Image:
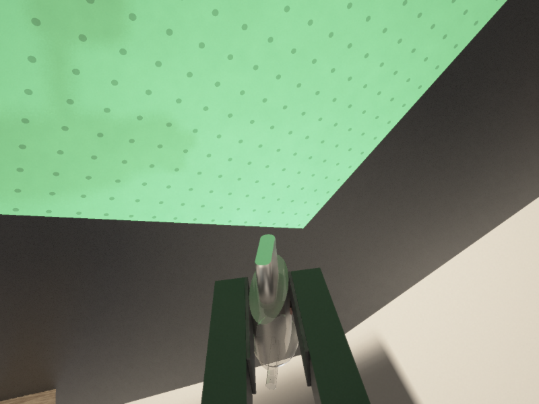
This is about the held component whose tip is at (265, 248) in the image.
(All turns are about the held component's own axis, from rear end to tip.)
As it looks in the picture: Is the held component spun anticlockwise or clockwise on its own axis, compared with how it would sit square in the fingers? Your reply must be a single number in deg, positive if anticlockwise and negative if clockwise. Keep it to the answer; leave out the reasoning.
-11
